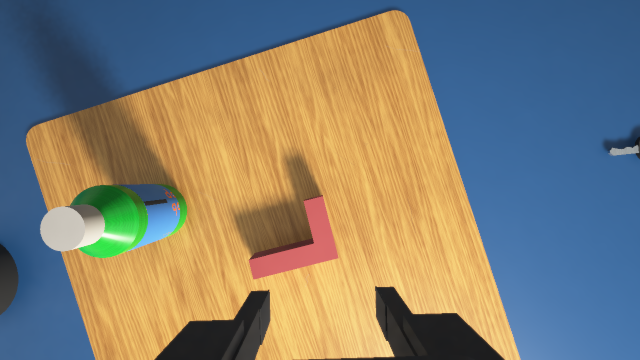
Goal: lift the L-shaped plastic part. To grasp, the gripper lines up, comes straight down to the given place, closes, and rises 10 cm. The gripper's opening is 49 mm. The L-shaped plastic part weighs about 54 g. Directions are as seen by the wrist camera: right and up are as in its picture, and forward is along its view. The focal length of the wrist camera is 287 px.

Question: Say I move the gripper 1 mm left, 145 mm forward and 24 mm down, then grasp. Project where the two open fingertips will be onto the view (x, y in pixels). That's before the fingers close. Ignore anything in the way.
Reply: (294, 264) and (345, 262)

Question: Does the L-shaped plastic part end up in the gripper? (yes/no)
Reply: no

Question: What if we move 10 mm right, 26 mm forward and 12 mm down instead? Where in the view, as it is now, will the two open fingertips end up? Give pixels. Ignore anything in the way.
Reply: (295, 306) and (383, 303)

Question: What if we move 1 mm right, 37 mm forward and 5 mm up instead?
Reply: (282, 270) and (364, 267)

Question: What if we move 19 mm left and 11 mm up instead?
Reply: (229, 280) and (334, 277)

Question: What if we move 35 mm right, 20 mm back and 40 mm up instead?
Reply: (350, 224) and (475, 221)

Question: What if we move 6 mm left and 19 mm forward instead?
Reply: (265, 289) and (357, 286)

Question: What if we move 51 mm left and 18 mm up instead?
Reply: (161, 266) and (266, 263)

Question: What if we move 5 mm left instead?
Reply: (259, 304) and (364, 301)
